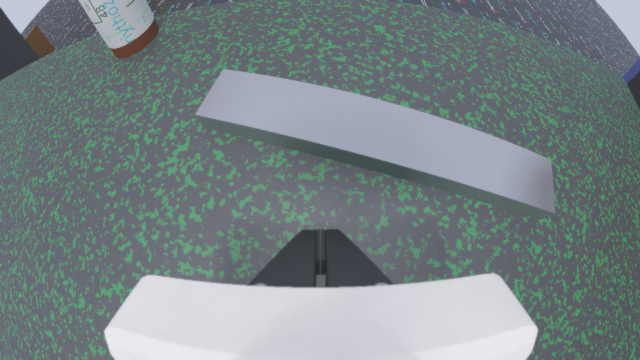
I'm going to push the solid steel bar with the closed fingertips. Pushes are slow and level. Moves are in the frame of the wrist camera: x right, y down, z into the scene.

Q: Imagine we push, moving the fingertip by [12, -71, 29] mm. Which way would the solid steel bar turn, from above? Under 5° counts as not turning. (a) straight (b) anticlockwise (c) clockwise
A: c

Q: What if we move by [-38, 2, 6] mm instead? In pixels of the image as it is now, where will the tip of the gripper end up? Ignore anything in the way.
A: [247, 235]
